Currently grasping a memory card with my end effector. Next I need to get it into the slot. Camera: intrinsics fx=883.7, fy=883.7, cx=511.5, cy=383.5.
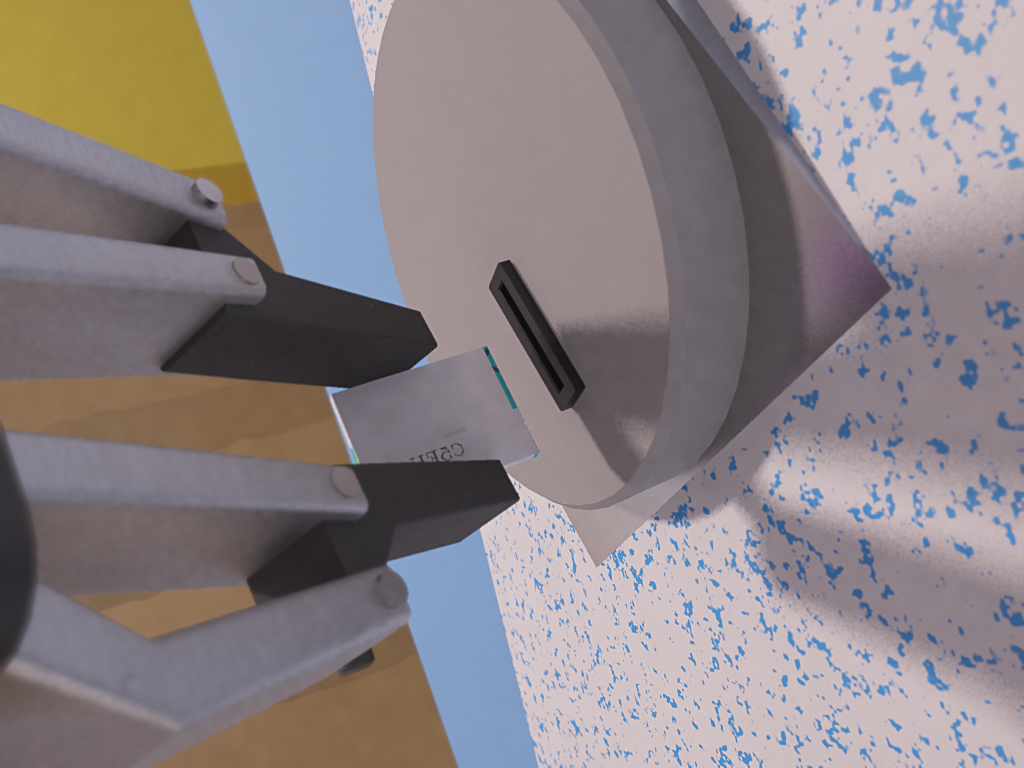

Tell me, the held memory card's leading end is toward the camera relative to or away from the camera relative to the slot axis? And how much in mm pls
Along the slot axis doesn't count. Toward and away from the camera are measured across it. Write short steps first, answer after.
Leading end at [512, 400], slot at [529, 336]
Gap along the axis ≈ 7.2 mm
Pushed straight in, it lands at [543, 388]
Its miss has a component of 4.4 px away from the camera
Scale that way ≈ 2.4 px/mm
Offset = 4.4 / 2.4 = 1.8 mm
Answer: Away, 1.8 mm

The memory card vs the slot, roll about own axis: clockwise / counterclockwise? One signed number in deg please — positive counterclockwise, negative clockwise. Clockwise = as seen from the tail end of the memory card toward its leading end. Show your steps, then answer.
Across its leading end, its midline runs from [486, 348] to [538, 454]
Matched to the slot, that would run from [486, 348] to [539, 453]
So it's rolled about 1° clockwise
Answer: -1

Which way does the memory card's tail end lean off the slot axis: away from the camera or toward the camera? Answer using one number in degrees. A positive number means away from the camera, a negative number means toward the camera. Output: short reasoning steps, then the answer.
Leading end at [512, 400]
30 mm back along its center line: [364, 450]
If it were straight, that would be at [368, 452]
The difference has a component of 3.7 px away from the camera
At about 1.54 px/mm, that's 3.7 / 1.54 = 2.4 mm
Its tail end leans asin(2.4 / 30) = 5° that way, so its leading end points toward the camera
Answer: 5

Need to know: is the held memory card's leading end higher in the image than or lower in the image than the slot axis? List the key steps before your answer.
Leading end at [512, 400], slot at [529, 336]
Gap along the axis ≈ 7.2 mm
Pushed straight in, it lands at [543, 388]
Its miss has a component of 53.8 px down in the image
Scale that way ≈ 5.15 px/mm
Offset = 53.8 / 5.15 = 10.4 mm
Answer: Lower
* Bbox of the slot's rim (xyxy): [498, 282, 563, 392]
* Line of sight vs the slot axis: 62°
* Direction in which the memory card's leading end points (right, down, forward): [0.89, -0.29, 0.36]
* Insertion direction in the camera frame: [0.85, -0.30, 0.44]
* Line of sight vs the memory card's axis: 69°
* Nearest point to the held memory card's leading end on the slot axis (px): [497, 346]
